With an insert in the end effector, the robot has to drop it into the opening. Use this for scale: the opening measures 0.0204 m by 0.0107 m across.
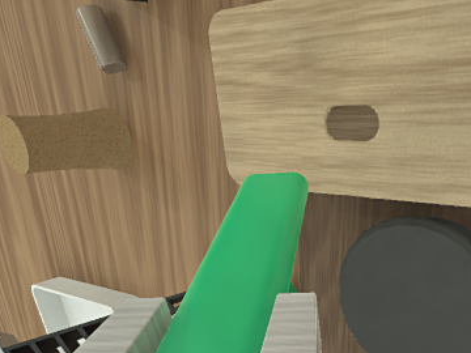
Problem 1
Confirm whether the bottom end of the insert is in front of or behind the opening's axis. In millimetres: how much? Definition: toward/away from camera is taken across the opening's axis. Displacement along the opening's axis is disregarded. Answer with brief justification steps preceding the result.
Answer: Tip at [275, 187], opening at [350, 123]
Gap along the axis ≈ 31.7 mm
Pushed straight in, it lands at [339, 172]
Its miss has a component of 17.2 px away from the viewer
Scale that way ≈ 2.55 px/mm
Offset = 17.2 / 2.55 = 6.7 mm
Final answer: behind, 6.7 mm
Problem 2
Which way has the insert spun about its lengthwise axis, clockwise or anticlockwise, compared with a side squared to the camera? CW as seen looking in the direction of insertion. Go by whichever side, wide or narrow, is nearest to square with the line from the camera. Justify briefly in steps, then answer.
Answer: Across its tip, its midline runs from [243, 189] to [308, 185]
Square to the camera, that would run from [243, 175] to [306, 199]
So it's rolled about 28° anticlockwise
Final answer: anticlockwise
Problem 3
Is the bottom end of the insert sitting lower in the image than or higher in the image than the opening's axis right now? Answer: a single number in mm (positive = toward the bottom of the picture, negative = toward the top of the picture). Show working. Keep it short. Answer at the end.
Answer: Tip at [275, 187], opening at [350, 123]
Gap along the axis ≈ 31.7 mm
Pushed straight in, it lands at [339, 172]
Its miss has a component of 47.6 px toward the bottom of the picture
Scale that way ≈ 3.19 px/mm
Offset = 47.6 / 3.19 = 14.9 mm
Final answer: +14.9
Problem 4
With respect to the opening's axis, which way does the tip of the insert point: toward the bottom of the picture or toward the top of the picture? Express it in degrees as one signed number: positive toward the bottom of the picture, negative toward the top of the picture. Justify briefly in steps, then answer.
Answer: Tip at [275, 187]
50 mm back along its center line: [232, 310]
If it were straight, that would be at [81, 231]
The difference has a component of 94.6 px toward the bottom of the picture
At about 5.64 px/mm, that's 94.6 / 5.64 = 16.8 mm
Its tail end leans asin(16.8 / 50) = 20° that way, so its tip points toward the top of the picture
Final answer: -20
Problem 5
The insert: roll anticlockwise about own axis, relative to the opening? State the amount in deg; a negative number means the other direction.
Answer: -2
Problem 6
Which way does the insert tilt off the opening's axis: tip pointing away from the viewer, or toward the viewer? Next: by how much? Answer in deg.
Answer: away, 29°
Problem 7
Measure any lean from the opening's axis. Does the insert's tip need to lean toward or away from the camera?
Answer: It needs to lean toward the camera.
